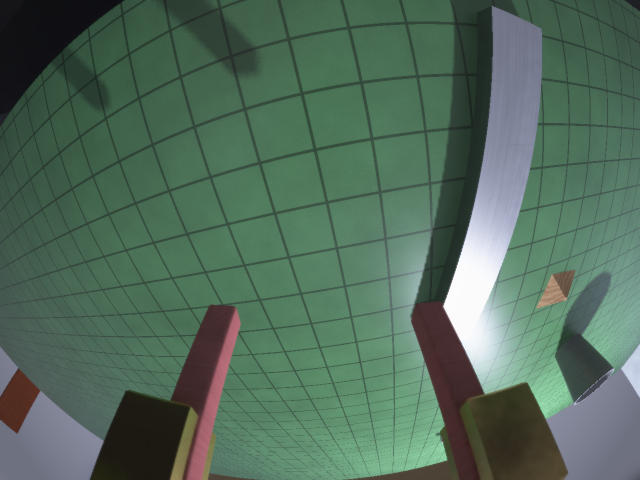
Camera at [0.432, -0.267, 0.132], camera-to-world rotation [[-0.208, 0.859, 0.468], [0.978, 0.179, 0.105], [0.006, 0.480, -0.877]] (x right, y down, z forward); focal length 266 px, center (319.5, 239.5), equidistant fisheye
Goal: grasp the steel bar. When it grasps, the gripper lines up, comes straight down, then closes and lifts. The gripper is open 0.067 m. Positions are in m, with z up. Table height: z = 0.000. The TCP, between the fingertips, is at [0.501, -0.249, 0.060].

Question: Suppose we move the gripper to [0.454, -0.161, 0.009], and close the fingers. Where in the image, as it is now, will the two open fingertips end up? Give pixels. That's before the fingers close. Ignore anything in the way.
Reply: [441, 200] and [530, 205]

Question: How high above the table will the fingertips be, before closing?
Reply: 0.009 m

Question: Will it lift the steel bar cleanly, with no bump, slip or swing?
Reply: Yes.

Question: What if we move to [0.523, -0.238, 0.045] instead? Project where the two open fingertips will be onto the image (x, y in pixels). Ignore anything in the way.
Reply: [267, 327] and [404, 324]

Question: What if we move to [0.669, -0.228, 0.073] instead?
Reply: [265, 458] and [345, 459]
